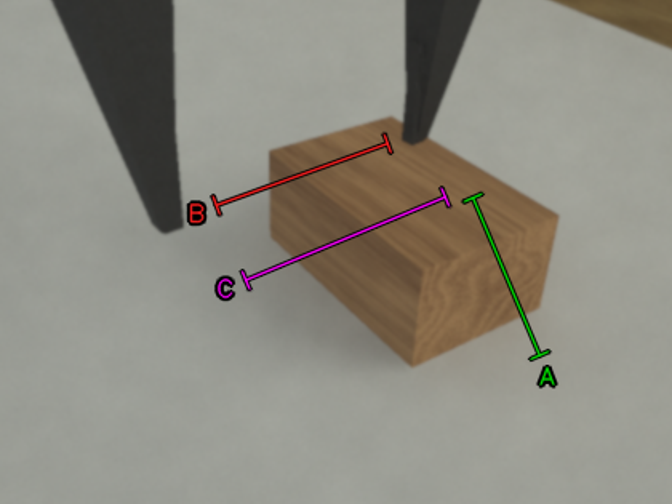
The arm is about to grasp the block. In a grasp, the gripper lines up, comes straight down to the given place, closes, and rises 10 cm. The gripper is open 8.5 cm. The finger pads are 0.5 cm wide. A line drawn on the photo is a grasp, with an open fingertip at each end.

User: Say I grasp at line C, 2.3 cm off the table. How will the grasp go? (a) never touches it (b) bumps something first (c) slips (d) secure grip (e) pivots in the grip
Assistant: b
